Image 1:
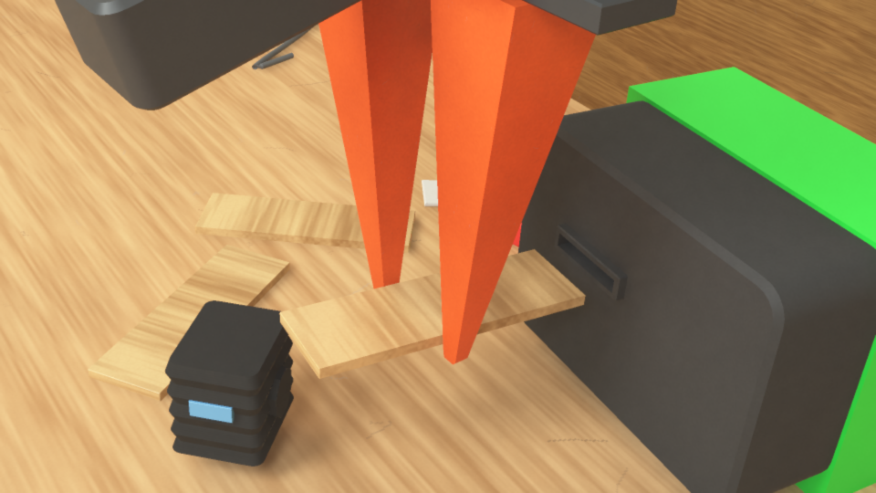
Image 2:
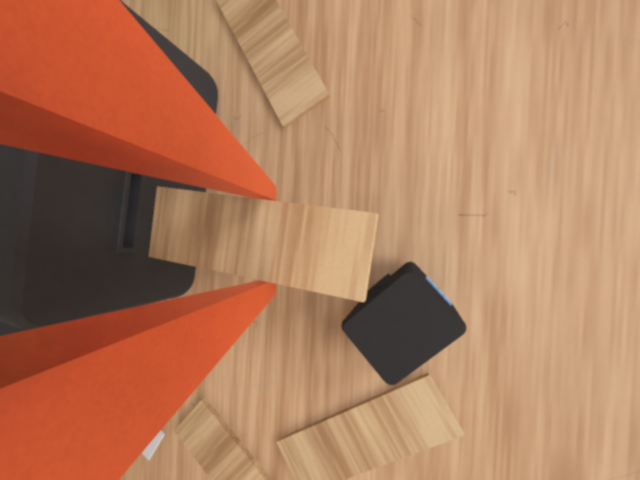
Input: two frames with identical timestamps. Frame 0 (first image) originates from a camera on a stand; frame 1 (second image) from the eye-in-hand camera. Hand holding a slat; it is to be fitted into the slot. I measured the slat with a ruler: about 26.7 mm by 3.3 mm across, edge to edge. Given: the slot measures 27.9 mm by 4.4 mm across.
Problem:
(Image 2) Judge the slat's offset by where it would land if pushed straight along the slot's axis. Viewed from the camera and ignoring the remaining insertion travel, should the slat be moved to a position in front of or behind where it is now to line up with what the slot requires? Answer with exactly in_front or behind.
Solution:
in_front
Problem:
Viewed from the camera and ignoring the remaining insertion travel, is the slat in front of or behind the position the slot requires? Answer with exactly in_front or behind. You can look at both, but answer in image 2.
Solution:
behind
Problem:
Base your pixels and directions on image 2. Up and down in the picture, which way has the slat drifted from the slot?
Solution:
Down
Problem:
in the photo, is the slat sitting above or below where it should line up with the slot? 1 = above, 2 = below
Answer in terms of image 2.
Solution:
2
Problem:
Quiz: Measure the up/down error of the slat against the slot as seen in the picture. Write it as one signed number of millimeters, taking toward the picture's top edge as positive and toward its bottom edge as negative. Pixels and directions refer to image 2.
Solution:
-3 mm
